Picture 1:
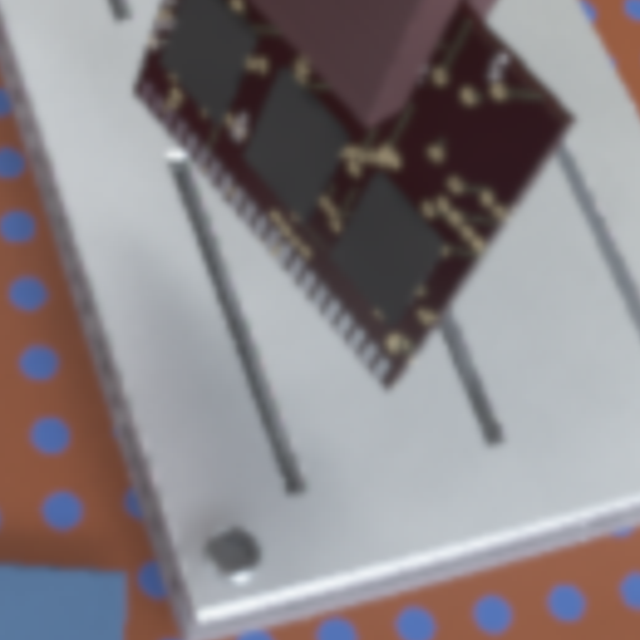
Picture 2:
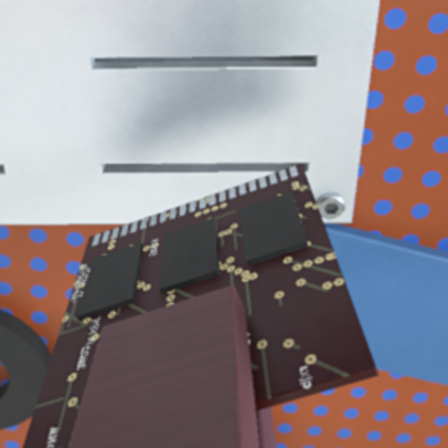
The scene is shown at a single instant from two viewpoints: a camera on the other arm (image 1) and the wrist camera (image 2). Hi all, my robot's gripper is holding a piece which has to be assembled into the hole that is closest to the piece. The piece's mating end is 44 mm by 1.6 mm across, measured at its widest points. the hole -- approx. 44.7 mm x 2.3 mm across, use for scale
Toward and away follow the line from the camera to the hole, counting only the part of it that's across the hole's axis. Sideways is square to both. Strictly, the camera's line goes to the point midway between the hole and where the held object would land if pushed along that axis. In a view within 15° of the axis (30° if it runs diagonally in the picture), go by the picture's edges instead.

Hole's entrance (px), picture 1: [235, 316]
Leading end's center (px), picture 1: [260, 234]
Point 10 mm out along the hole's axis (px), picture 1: [250, 271]
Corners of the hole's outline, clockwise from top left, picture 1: [166, 157], [185, 154], [308, 490], [288, 495]
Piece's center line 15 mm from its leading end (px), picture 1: [298, 155]
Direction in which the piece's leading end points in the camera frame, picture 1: [-0.13, 0.52, 0.84]
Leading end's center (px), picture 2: [194, 203]
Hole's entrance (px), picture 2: [204, 168]
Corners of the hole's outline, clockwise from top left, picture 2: [101, 164], [308, 163], [308, 172], [101, 173]
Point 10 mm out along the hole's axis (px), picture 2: [204, 195]
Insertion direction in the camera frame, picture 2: [0.01, -0.43, 0.90]
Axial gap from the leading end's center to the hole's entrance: 14 mm
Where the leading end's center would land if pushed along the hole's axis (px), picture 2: [195, 164]
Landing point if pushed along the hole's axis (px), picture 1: [237, 300]

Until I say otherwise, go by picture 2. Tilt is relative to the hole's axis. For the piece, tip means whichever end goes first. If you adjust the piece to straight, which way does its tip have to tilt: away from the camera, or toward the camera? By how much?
Toward the camera, 4 degrees

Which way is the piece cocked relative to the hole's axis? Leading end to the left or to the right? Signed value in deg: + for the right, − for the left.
0

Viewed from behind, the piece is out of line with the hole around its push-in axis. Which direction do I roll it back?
Clockwise
